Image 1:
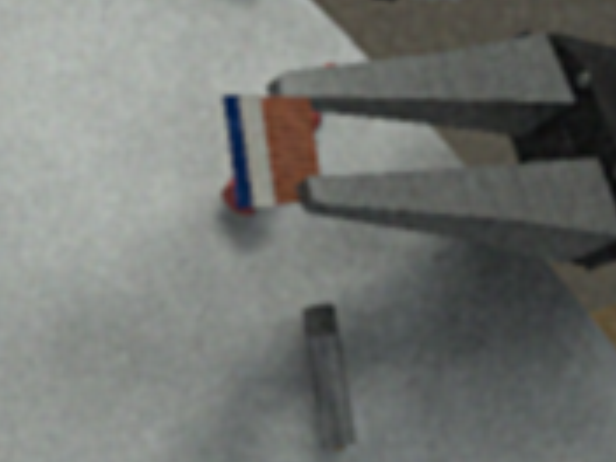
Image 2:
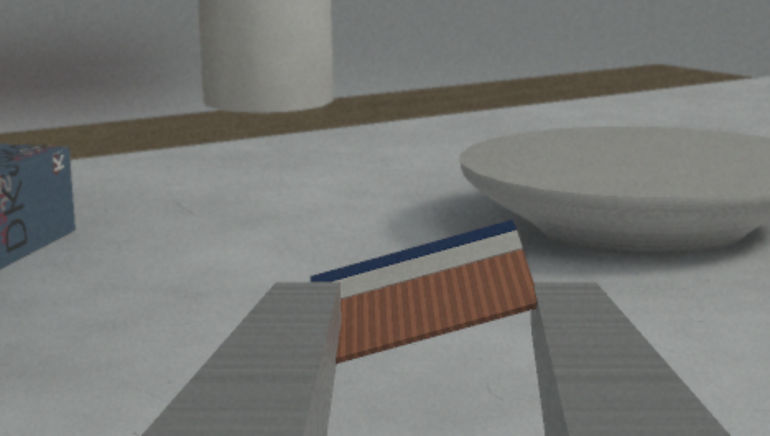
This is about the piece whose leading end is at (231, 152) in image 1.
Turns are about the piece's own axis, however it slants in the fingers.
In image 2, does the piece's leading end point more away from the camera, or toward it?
away
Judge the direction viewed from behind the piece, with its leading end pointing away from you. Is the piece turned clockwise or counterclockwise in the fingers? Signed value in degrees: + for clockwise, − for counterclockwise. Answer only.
-15
